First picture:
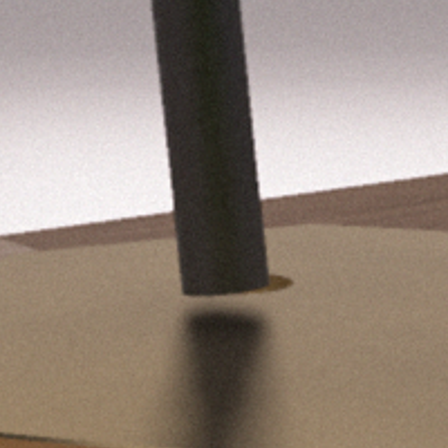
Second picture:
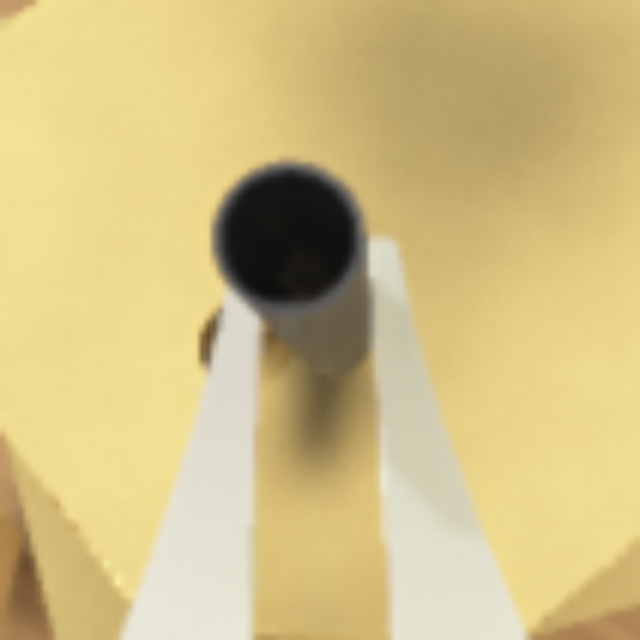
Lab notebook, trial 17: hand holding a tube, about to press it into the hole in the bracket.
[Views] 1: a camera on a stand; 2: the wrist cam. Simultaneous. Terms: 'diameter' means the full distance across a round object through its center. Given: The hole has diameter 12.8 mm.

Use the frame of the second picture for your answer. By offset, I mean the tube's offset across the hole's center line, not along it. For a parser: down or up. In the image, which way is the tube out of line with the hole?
up

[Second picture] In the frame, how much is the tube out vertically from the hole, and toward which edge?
1 mm, toward the top edge

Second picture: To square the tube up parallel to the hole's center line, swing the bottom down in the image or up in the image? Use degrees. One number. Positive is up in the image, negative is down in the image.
-6

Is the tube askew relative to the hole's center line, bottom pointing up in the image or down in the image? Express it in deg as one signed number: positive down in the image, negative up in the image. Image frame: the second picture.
-6

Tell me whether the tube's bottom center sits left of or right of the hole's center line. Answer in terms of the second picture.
right

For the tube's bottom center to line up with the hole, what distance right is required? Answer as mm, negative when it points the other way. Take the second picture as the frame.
-12

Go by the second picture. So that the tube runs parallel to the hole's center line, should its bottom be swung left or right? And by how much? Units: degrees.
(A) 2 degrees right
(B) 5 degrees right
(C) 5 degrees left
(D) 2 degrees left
D

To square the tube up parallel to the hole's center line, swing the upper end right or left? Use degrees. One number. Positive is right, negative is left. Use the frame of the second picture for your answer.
2
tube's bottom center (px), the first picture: (225, 288)
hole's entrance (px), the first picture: (243, 283)
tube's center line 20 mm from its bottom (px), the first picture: (208, 126)
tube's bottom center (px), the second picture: (333, 336)
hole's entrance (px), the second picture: (245, 345)
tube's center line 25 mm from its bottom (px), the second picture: (326, 320)
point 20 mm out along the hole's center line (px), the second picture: (236, 317)
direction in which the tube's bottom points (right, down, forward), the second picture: [0.04, 0.10, 0.99]
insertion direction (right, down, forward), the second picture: [0.00, 0.20, 0.98]
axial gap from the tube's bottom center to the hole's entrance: 2 mm
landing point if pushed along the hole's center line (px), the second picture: (333, 338)
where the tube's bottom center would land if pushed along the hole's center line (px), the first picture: (226, 303)
